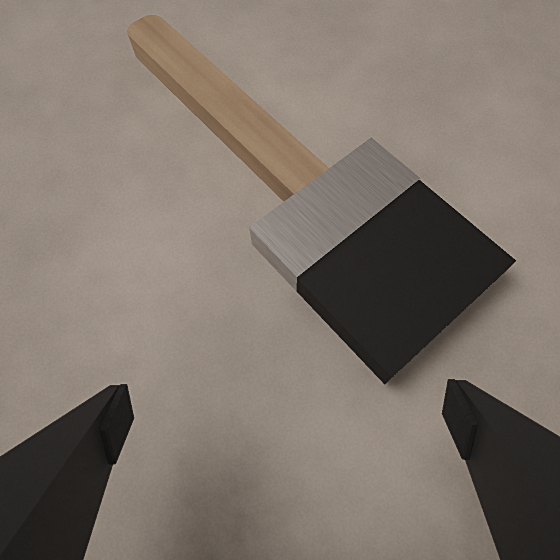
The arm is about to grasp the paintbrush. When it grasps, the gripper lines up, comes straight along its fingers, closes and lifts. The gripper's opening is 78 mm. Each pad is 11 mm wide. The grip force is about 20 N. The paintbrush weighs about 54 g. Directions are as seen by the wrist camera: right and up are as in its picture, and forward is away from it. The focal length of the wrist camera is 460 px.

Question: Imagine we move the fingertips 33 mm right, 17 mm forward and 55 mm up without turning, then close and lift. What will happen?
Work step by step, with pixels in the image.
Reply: Open fingertips: (264, 194) and (536, 188)
Their height above the table: 45 mm
Way in: clear.
Between the pads: nothing. They close 38 mm to the side of it.
Answer: The fingers miss it, and close on air.
